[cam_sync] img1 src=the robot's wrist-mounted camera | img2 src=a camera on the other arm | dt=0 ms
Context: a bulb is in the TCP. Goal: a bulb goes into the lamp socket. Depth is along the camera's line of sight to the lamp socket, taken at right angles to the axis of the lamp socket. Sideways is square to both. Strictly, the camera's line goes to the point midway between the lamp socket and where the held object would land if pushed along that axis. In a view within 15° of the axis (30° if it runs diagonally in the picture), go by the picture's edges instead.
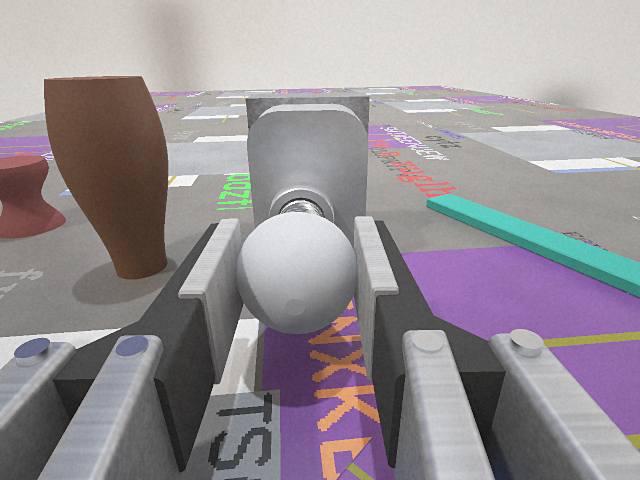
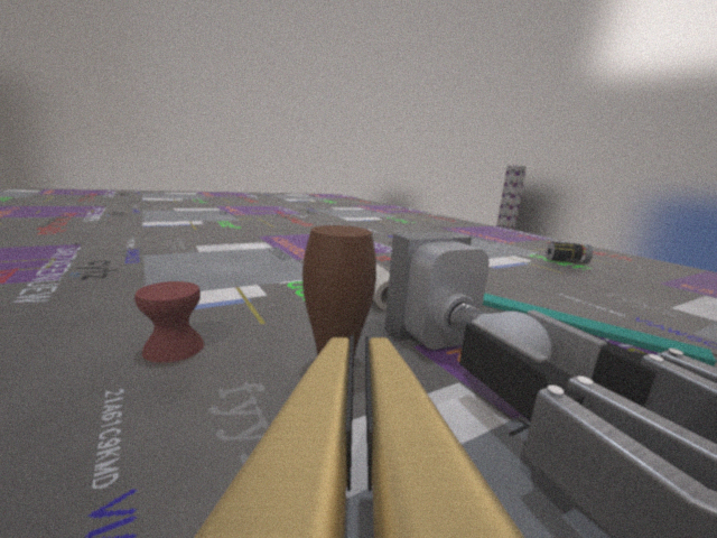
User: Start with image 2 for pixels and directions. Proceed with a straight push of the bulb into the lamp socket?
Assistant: Yes. It's lined up and straight, so slide it straight in.
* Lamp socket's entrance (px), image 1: [301, 220]
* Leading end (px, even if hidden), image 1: [301, 220]
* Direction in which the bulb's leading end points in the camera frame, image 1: [-0.02, -0.43, 0.90]
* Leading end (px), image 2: [461, 316]
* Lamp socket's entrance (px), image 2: [459, 315]
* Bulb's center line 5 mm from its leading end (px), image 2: [467, 319]
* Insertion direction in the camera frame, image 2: [-0.43, -0.29, 0.86]
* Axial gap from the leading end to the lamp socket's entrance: 0.13 cm
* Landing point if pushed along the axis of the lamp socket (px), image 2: [459, 315]
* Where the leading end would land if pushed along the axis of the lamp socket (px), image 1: [301, 219]
